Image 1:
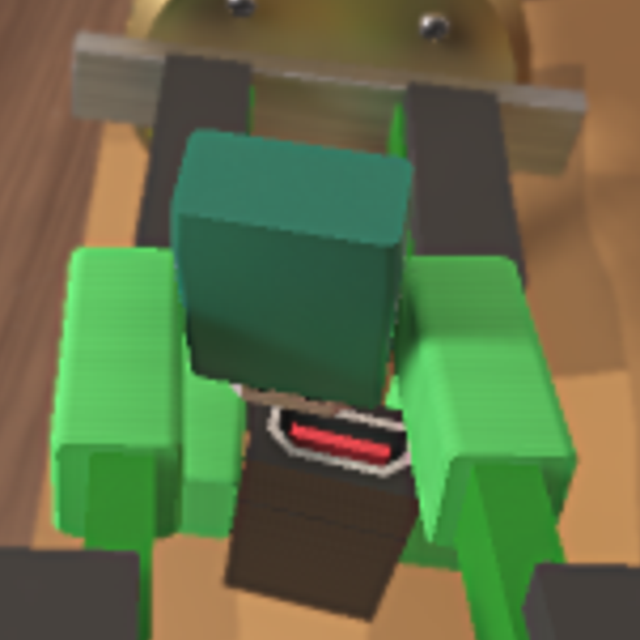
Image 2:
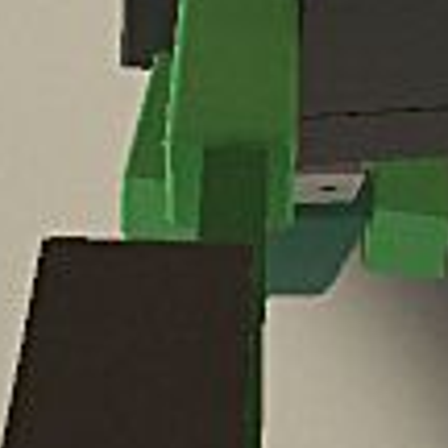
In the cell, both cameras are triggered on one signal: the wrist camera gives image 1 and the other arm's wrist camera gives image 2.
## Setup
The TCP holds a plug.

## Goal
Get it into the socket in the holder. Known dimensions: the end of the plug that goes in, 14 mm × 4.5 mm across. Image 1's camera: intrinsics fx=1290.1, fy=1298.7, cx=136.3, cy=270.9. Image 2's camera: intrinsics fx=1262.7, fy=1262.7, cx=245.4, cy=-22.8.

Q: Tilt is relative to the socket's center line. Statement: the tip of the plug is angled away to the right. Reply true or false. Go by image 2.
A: true

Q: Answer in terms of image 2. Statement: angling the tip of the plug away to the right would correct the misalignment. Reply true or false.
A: false

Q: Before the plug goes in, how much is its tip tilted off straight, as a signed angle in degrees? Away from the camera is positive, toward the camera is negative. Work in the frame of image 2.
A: -7.3°

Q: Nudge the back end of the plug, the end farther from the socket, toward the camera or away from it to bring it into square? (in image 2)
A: Toward the camera

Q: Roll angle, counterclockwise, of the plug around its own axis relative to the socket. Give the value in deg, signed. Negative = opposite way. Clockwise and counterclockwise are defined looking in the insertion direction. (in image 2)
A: 0.4

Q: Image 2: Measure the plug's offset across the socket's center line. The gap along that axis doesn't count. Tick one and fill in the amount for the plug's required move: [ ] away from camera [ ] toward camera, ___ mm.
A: Away from camera, 2 mm

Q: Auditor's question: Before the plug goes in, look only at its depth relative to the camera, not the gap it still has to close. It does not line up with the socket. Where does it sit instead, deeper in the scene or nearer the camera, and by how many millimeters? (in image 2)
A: Nearer the camera, 2 mm

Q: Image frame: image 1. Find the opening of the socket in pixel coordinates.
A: (341,437)

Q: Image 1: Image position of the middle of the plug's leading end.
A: (291,390)

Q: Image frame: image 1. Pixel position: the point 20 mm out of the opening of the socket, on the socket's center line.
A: (369,340)

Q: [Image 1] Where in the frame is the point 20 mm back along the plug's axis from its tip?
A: (291,307)

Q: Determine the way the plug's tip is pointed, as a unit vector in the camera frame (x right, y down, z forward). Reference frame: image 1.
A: [0.10, 0.48, 0.87]

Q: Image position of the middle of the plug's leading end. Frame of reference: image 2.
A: (308,159)

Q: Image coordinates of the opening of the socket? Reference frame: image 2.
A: (367,122)

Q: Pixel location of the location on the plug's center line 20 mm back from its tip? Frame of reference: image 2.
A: (283,218)

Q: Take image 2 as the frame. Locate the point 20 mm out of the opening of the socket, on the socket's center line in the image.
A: (352,207)

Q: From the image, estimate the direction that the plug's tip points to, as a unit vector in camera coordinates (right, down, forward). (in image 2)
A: [0.13, -0.52, -0.84]

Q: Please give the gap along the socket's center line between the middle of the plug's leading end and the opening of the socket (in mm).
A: 7

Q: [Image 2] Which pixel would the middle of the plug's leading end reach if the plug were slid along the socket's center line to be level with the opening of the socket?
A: (312,127)

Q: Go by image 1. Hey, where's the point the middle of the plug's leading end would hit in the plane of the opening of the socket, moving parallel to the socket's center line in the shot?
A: (284,423)

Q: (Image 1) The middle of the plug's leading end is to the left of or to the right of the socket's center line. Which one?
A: Left

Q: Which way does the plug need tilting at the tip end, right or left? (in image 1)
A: Left

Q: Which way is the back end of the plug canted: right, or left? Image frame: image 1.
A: It's canted left.
